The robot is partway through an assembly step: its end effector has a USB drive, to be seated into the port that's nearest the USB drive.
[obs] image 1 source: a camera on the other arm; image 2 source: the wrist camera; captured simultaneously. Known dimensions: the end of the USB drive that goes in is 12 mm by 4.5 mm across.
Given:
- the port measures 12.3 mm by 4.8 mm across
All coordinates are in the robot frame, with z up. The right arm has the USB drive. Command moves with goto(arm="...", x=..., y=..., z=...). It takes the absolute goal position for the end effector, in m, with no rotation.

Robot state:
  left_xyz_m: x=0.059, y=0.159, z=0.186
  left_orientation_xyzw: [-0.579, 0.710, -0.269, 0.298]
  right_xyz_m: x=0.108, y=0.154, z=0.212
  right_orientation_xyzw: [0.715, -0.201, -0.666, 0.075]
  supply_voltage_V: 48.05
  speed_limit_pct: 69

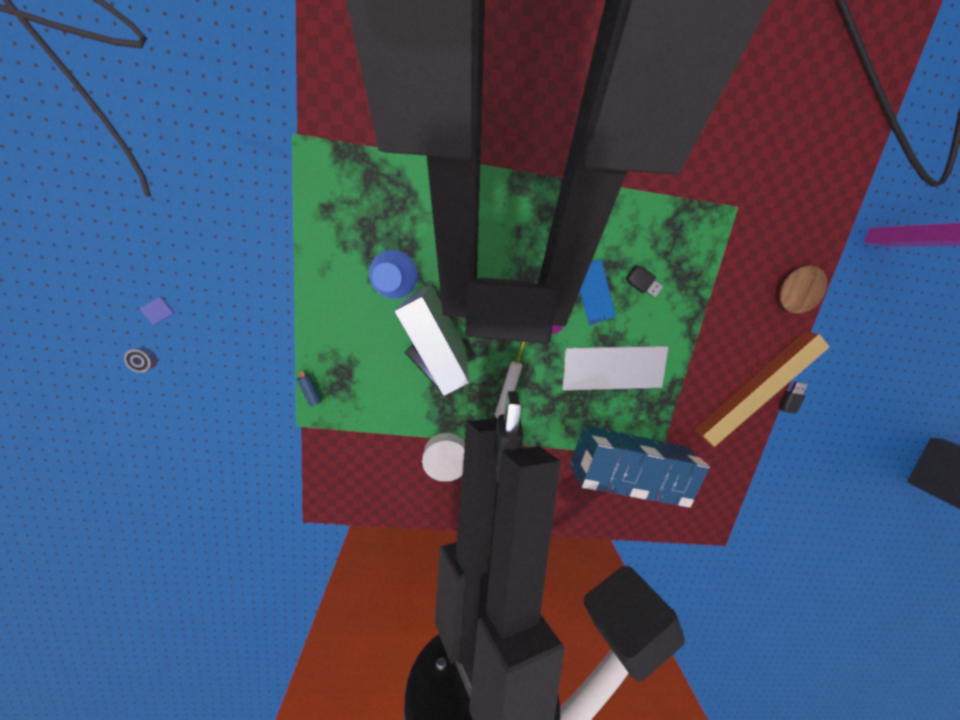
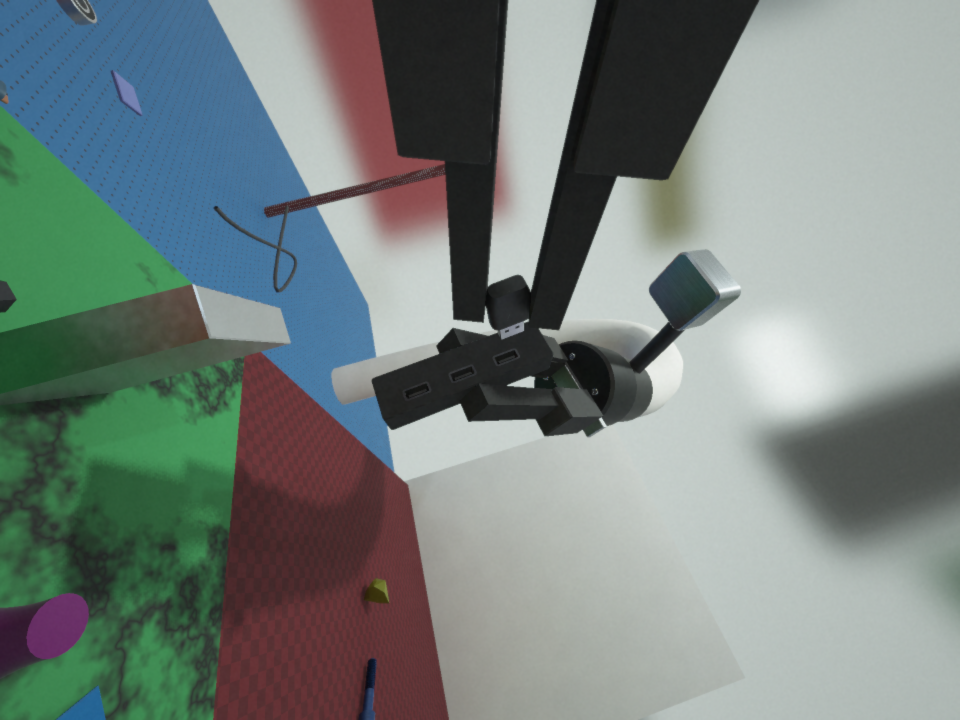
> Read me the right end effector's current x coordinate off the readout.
0.108
